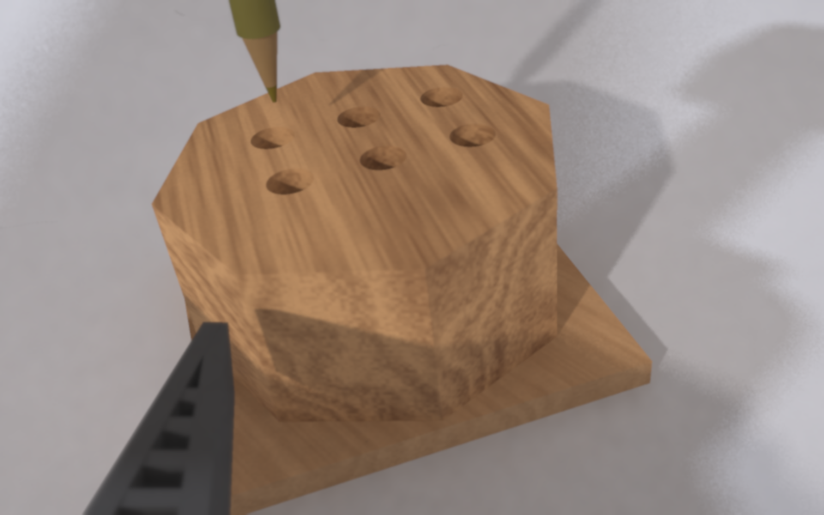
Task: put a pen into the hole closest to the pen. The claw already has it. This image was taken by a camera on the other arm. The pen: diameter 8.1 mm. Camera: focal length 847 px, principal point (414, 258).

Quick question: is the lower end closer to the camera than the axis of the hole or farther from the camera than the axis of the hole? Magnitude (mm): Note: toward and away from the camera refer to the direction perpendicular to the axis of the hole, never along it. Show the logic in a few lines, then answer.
Lower end at (274, 101), hole at (272, 137)
Gap along the axis ≈ 9.2 mm
Pushed straight in, it lands at (283, 143)
Its miss has a component of 7.9 px closer to the camera
Scale that way ≈ 2.39 px/mm
Offset = 7.9 / 2.39 = 3.3 mm
So: closer, 3.3 mm
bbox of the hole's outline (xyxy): [250, 126, 294, 149]
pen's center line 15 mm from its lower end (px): (258, 27)
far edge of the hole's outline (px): (270, 127)
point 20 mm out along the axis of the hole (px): (251, 44)
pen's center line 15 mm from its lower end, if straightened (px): (258, 27)
